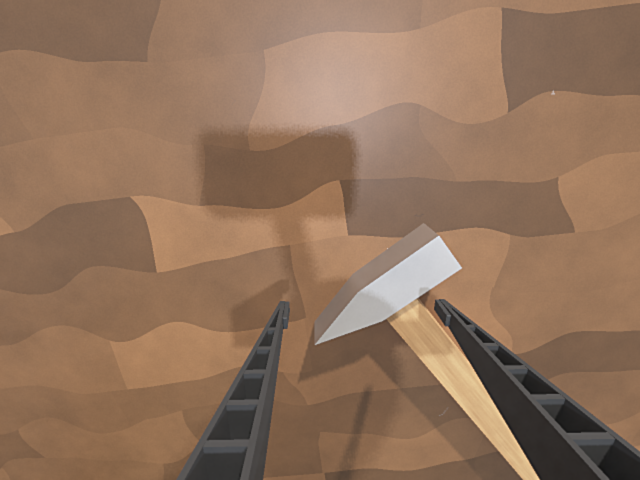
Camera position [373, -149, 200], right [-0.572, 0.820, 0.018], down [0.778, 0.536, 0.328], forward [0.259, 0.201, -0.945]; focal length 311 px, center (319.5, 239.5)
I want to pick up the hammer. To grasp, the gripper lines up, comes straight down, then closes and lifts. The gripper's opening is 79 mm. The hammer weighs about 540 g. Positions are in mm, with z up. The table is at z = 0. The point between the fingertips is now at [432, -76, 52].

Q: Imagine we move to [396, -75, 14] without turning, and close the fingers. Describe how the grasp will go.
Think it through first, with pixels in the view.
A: Open fingertips: [326, 234] and [451, 233]
Their height above the table: 14 mm
Way in: clear.
The fingers overlap it by 13 mm from their tips.
They meet a corner or a slope.
That's too steep for friction to hold.
Answer: It slips out as the fingers close.

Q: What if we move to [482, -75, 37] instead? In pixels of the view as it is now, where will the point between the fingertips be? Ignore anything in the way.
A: [312, 351]

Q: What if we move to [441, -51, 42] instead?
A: [384, 328]

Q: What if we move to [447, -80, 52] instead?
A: [340, 321]

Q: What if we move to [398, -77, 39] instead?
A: [395, 248]

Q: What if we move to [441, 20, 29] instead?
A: [461, 367]
